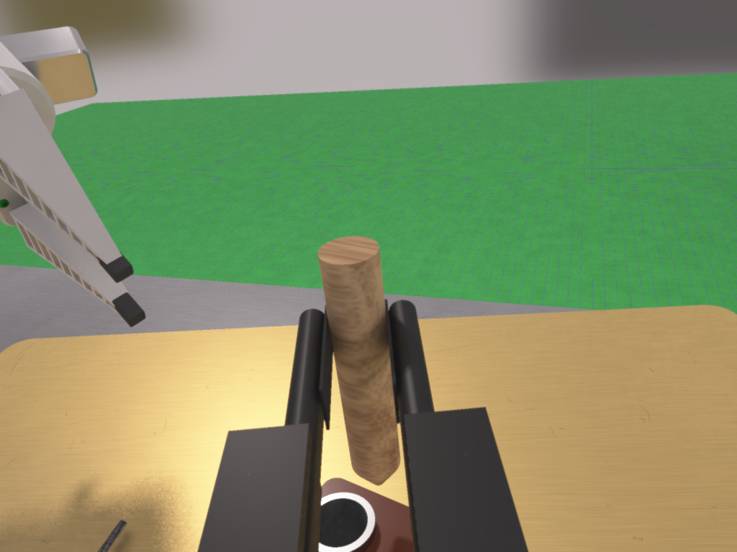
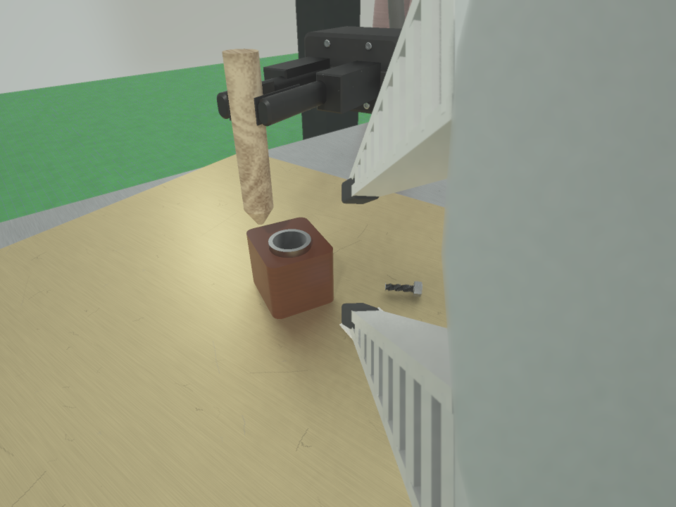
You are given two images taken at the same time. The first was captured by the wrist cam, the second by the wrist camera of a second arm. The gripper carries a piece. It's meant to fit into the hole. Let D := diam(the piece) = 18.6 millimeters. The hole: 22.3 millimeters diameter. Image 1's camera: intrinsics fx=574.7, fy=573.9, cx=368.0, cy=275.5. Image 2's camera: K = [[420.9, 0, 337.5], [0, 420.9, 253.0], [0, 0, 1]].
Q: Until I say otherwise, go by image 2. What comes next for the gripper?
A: Move the piece 17.5 mm right and 5.2 mm toward the camera. Then push it straight in.
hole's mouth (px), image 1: (339, 521)
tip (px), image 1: (378, 481)
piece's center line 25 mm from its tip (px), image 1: (372, 433)
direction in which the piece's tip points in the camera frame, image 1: [0.10, 0.87, 0.49]
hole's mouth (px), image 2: (289, 240)
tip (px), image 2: (260, 223)
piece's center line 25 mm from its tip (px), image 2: (256, 187)
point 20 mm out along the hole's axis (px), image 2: (287, 213)
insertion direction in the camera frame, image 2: [0.01, 0.83, 0.56]
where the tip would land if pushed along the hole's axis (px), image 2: (262, 238)
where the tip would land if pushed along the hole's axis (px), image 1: (381, 502)
